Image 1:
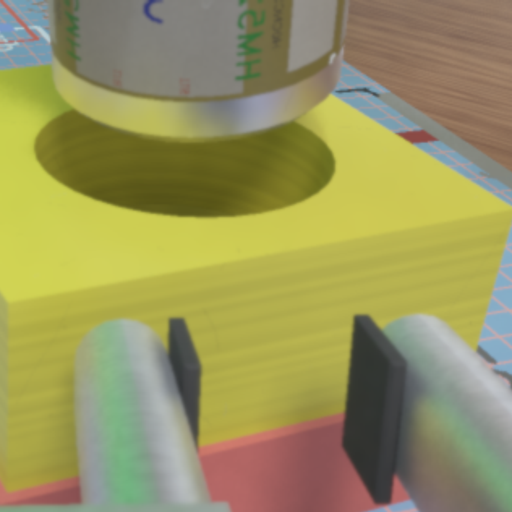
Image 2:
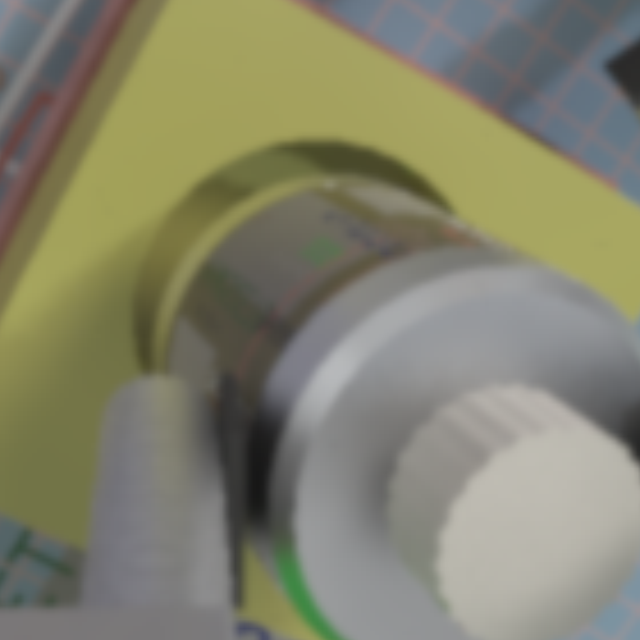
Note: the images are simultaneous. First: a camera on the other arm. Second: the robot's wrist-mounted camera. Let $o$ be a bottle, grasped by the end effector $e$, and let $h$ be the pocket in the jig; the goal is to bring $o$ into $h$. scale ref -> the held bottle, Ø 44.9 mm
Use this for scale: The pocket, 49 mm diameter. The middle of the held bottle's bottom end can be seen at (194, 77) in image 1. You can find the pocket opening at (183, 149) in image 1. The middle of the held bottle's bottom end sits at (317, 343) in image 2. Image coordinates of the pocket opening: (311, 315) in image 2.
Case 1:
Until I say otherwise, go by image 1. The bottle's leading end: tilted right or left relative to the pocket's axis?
Right
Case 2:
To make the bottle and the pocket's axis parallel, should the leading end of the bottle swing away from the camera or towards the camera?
Towards
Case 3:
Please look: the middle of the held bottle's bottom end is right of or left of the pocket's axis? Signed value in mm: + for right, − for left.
0.7
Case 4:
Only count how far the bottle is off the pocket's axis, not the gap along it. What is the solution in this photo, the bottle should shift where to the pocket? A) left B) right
A
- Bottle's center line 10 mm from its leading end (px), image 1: (196, 16)
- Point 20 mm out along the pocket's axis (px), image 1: (195, 27)
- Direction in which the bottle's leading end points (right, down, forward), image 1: [0.07, 0.75, 0.66]
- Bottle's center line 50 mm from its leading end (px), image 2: (489, 491)
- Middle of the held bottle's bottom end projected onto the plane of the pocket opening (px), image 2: (300, 317)
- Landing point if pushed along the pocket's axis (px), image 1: (187, 147)
